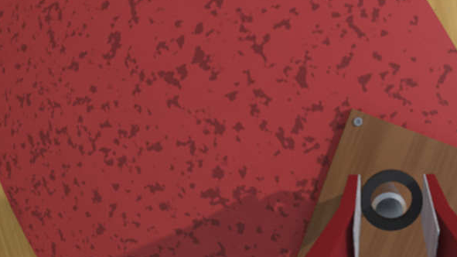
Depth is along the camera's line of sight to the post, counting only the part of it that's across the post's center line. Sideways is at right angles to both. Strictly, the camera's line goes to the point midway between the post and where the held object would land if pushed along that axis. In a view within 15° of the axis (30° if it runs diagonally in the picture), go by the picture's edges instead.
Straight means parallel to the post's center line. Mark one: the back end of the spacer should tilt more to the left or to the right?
right

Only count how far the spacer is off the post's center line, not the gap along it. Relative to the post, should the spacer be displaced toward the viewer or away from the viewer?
Away from the viewer
